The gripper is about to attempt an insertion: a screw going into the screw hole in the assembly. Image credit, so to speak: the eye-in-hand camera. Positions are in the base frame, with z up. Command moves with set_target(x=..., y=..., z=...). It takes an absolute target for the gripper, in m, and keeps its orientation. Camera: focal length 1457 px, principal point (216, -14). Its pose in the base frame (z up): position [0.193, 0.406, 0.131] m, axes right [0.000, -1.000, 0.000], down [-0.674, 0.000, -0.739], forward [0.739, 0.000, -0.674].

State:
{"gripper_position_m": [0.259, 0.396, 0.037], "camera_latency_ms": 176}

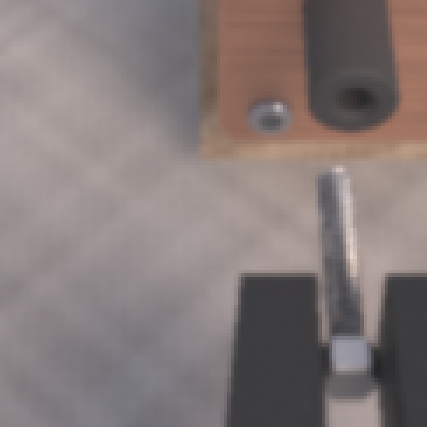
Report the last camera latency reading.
176 ms
